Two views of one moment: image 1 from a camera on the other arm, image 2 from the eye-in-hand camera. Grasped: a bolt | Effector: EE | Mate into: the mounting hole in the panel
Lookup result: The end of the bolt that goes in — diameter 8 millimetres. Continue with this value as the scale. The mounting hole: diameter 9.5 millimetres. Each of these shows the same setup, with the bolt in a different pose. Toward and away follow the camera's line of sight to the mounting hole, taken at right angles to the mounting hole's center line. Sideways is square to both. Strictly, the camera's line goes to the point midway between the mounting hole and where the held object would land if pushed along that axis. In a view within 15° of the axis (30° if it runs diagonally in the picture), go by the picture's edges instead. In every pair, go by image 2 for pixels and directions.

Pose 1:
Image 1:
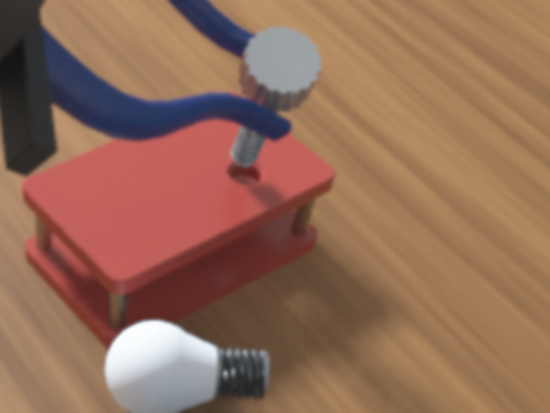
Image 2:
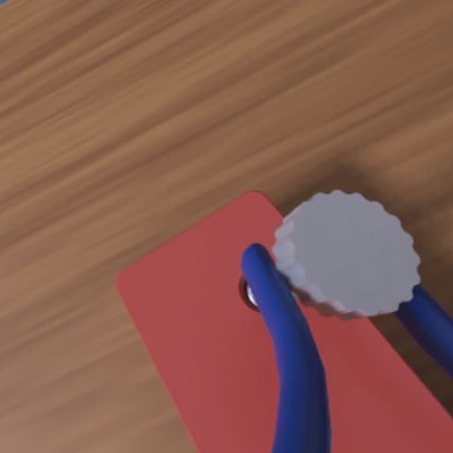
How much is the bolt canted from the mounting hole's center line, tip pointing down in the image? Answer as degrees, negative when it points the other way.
0
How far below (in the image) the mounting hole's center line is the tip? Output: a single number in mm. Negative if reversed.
1.7
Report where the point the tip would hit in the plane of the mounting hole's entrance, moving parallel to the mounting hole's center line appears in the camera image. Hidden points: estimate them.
(264, 296)

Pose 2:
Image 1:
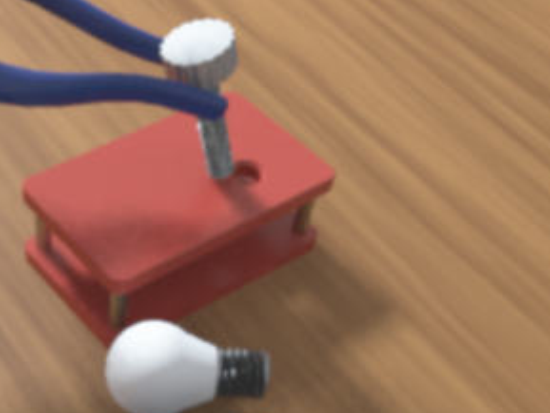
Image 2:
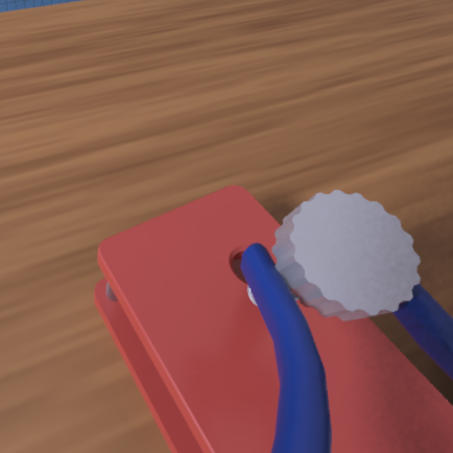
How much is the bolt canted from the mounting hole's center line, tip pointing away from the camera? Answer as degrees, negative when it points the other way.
14
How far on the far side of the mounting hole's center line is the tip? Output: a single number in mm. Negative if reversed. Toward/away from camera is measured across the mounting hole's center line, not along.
-5.7
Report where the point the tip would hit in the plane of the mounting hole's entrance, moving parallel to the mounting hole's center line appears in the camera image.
(261, 294)

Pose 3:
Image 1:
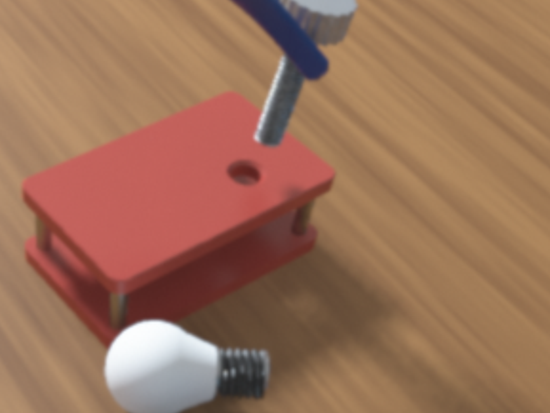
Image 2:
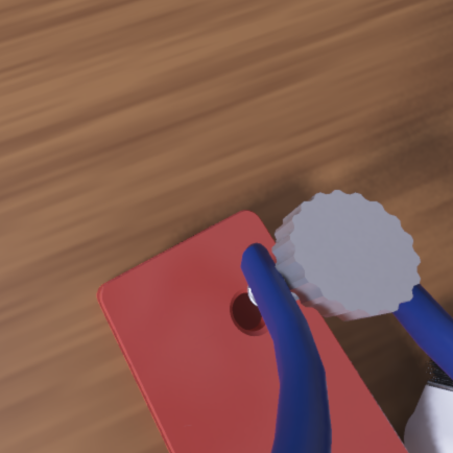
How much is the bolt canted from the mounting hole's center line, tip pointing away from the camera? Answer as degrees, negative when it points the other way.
3
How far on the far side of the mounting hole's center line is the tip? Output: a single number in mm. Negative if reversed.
-0.8
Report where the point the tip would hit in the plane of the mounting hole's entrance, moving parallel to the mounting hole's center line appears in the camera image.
(247, 292)

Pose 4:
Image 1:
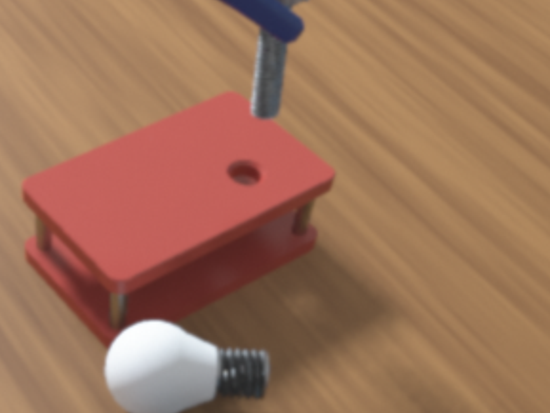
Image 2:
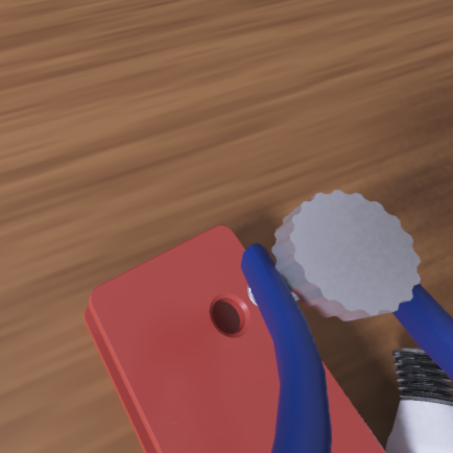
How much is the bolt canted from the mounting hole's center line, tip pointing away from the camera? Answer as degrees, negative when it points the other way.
6
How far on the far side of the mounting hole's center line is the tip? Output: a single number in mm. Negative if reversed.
1.7
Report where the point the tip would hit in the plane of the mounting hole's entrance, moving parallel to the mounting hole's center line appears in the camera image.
(232, 308)
